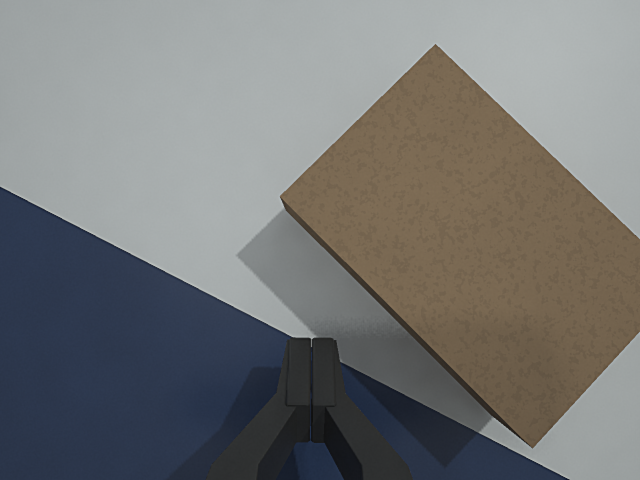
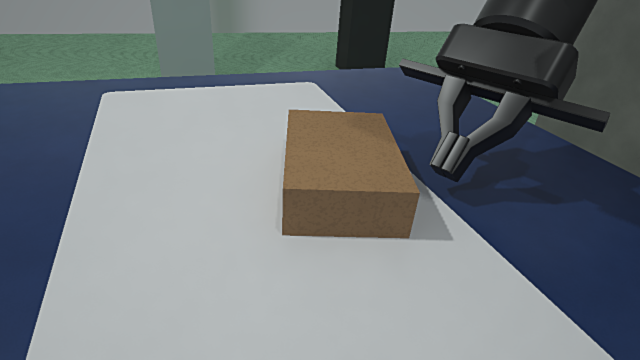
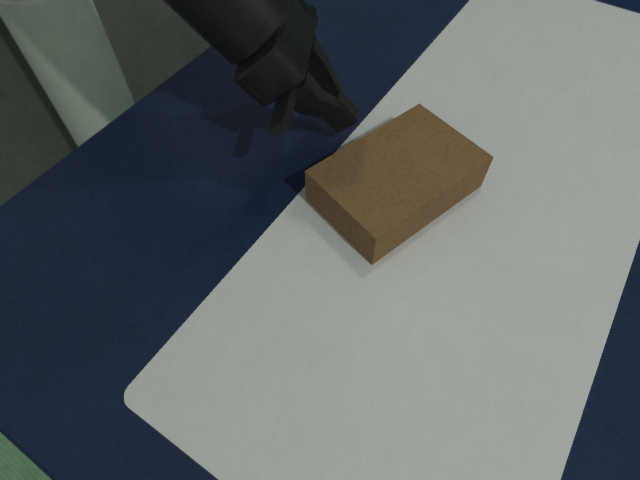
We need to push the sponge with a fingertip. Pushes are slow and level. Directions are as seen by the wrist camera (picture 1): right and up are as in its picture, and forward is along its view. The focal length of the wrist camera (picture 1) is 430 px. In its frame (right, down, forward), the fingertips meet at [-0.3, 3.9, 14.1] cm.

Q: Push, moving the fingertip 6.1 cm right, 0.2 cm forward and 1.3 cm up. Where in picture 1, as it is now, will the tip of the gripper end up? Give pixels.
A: [495, 315]

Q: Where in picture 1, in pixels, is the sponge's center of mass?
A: [465, 242]

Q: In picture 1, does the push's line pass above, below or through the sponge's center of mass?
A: Below it

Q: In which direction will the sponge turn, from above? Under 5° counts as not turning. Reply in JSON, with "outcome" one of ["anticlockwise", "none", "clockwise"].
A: {"outcome": "anticlockwise"}

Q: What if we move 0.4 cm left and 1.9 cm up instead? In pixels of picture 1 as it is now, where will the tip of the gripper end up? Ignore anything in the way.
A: [300, 300]
